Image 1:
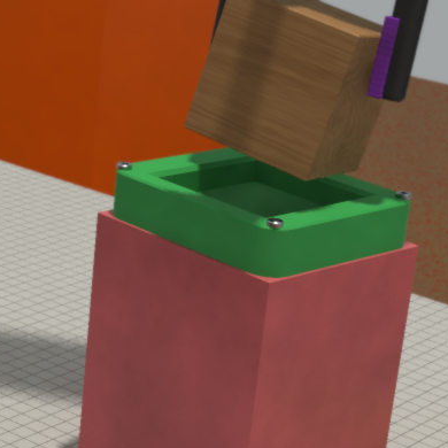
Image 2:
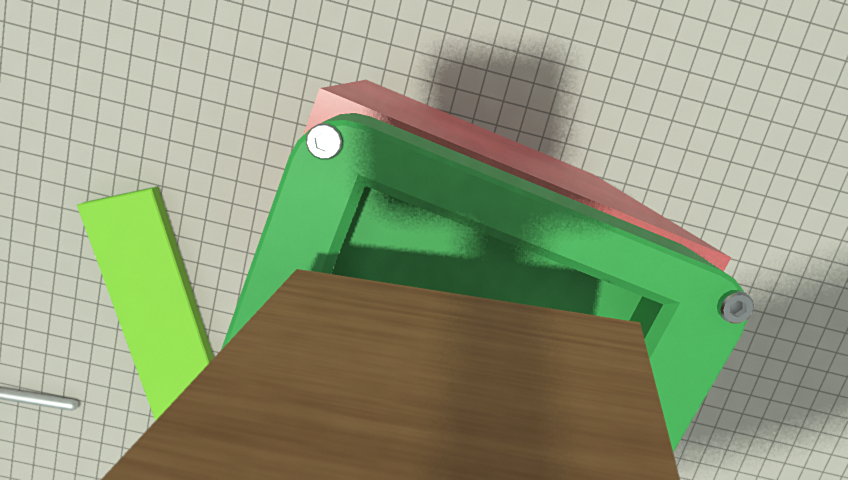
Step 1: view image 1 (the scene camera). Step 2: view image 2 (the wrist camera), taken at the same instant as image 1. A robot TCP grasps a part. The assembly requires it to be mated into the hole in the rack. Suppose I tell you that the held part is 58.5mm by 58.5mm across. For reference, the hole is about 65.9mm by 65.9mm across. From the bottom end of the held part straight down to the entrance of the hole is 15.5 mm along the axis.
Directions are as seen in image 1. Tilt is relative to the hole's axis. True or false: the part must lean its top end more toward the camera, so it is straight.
True
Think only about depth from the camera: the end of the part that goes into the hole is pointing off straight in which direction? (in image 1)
Toward the camera
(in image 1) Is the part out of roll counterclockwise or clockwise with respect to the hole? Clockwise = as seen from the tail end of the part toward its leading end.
counterclockwise
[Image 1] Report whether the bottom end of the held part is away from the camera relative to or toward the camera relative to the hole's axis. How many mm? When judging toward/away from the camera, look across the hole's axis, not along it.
0.3 mm toward
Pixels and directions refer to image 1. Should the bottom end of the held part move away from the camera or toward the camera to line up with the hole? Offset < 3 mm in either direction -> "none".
none
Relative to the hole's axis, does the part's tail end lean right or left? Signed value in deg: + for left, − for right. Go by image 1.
-13
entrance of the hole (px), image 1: [261, 184]
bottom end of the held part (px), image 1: [271, 149]
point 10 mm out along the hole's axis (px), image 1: [264, 161]
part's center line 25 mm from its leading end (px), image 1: [292, 94]
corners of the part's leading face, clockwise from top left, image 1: [185, 127], [242, 121], [355, 170], [304, 181]
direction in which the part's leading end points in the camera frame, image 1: [-0.30, 0.89, 0.34]
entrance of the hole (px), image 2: [455, 388]
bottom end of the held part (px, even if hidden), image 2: [446, 431]
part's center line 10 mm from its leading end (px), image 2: [437, 468]
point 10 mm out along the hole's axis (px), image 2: [457, 413]
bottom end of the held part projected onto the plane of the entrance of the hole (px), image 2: [443, 390]
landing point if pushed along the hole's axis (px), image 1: [267, 184]
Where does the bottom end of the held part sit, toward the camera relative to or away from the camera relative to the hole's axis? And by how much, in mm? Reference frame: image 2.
0.3 mm away
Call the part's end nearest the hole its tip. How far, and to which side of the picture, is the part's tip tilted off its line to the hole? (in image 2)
12° to the right
